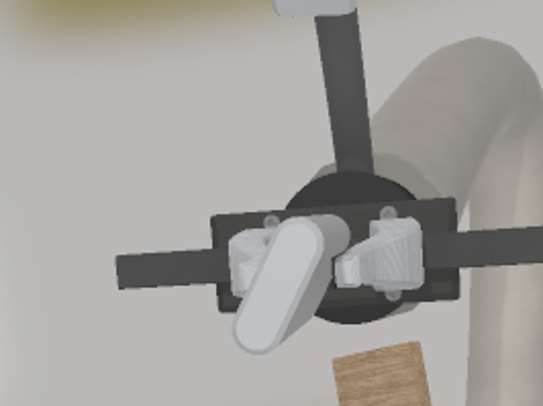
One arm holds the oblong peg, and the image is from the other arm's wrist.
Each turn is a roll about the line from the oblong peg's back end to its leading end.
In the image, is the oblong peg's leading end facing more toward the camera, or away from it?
Toward

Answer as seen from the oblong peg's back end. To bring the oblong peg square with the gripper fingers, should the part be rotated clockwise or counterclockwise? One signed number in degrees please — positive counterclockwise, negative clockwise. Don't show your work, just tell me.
-30

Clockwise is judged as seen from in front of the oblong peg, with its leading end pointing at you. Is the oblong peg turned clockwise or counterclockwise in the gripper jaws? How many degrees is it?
30 degrees clockwise

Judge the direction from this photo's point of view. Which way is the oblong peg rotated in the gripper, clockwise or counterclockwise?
Clockwise

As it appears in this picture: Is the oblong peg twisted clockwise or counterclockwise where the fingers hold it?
Clockwise
